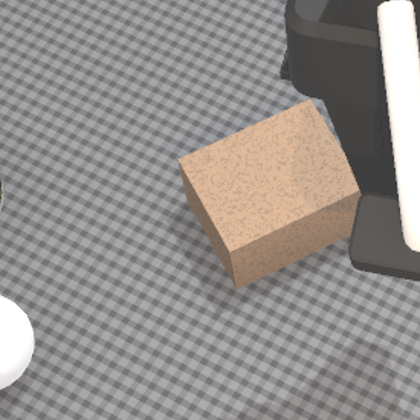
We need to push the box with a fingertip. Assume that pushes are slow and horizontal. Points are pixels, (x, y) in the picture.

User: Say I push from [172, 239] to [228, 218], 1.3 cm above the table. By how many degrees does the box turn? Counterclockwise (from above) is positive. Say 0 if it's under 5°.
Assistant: 0
